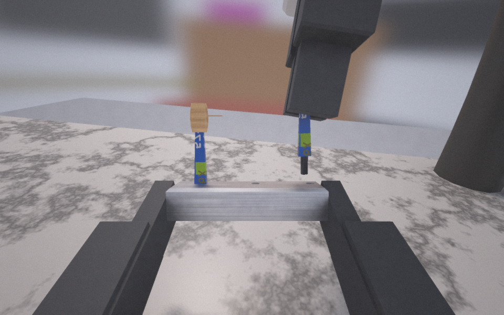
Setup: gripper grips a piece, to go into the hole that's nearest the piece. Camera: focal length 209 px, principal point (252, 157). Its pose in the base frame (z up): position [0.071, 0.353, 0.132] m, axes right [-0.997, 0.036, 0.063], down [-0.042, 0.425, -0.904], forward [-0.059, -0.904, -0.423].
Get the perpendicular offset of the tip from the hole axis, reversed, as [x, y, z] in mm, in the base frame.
[-3.8, -1.8, -0.4]

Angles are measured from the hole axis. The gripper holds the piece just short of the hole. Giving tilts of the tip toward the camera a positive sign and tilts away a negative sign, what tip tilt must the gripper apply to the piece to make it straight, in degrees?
+9°

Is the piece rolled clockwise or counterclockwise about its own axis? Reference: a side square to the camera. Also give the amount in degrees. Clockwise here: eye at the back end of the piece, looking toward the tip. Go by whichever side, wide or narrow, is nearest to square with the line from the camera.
Hard to tell from this view: somewhere between 4° counterclockwise and 67° counterclockwise. I'd look again from closer, or from another side.

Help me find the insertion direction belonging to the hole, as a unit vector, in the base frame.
[-0.05, 0.33, -0.94]

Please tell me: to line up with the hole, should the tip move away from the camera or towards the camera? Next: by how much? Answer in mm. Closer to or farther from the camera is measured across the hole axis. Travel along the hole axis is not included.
Can't tell exactly from this view: somewhere between 0.0 mm and 11.0 mm away. I'd look again from closer, or from another side.

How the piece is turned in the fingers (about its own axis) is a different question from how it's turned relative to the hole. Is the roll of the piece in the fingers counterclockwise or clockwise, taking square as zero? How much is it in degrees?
Can't tell exactly from this view: somewhere between 10° clockwise and 53° counterclockwise. I'd look again from closer, or from another side.

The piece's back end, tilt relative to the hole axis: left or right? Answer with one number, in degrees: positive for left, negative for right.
1
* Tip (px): (304, 173)

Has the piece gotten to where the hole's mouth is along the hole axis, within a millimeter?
No
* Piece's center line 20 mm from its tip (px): (304, 135)

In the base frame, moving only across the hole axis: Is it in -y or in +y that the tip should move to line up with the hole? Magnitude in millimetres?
1.8 mm -y
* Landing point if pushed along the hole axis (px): (303, 184)
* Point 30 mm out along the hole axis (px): (311, 126)

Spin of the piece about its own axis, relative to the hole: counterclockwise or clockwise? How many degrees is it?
Can't tell exactly from this view: probably between 16° clockwise and 47° counterclockwise. A closer look or another angle would help.
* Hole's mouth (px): (310, 183)
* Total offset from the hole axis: 4.3 mm
